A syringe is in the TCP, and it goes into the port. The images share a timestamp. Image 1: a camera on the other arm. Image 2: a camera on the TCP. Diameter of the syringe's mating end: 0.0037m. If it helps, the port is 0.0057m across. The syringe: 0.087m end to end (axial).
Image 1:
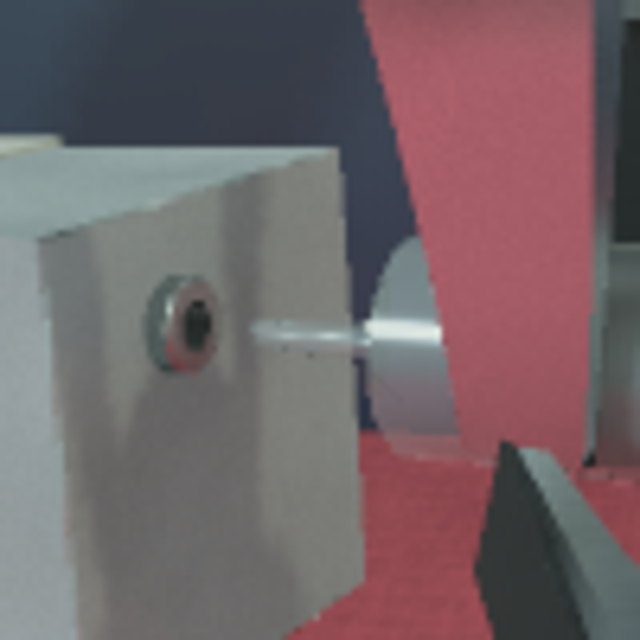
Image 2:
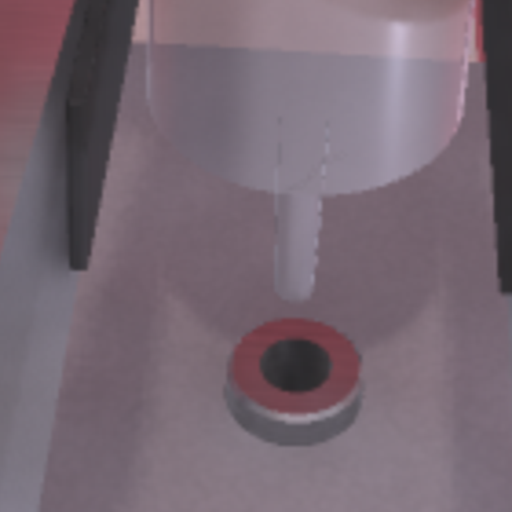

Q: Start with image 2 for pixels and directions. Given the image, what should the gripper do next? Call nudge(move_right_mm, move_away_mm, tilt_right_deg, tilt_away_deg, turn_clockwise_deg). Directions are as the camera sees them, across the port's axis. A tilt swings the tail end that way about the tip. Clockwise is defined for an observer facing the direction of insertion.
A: nudge(0.6, -0.6, 0, 0, 0)
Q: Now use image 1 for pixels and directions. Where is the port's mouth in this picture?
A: (196, 326)
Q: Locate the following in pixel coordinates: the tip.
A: (258, 334)
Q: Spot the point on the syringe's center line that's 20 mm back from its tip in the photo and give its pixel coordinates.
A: (427, 346)
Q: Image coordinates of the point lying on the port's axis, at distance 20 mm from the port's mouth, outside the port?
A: (358, 337)
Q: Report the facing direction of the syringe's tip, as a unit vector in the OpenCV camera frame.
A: [-0.79, -0.10, 0.61]
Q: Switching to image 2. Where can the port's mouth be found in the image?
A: (296, 365)
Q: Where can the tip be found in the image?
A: (293, 287)
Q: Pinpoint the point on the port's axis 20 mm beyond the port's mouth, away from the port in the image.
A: (309, 168)
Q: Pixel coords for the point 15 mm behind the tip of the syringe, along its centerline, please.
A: (303, 134)
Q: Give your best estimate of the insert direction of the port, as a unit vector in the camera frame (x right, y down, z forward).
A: [-0.07, 0.86, 0.50]
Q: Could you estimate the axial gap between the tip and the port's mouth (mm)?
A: 7.6
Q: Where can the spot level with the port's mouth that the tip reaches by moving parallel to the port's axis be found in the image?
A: (289, 359)
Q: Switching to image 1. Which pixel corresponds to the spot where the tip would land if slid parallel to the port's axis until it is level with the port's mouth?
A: (199, 330)
